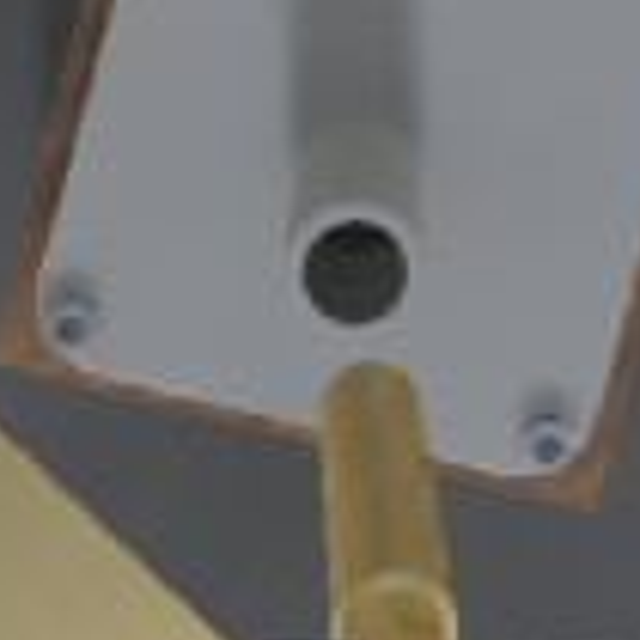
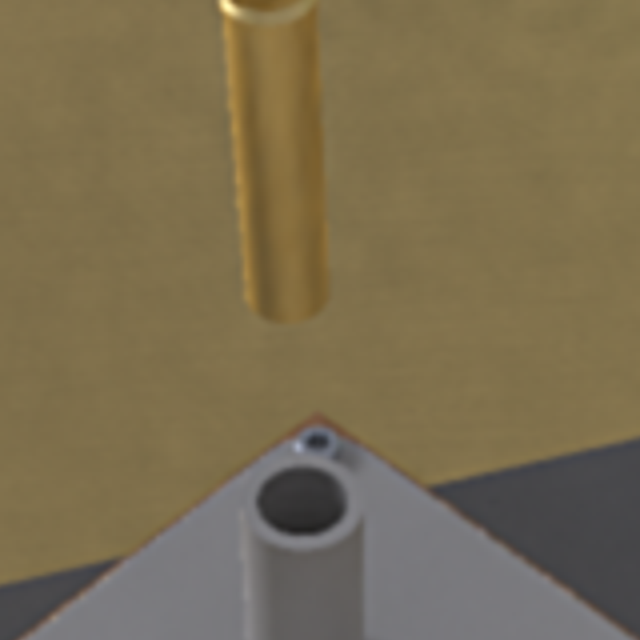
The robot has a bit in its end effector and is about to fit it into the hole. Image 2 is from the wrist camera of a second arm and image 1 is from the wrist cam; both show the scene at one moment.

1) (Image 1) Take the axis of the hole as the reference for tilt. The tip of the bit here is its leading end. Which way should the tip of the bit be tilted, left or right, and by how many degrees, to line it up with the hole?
Right, 3 degrees
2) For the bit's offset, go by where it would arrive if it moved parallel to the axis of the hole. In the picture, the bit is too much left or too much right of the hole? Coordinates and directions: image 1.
Too much right
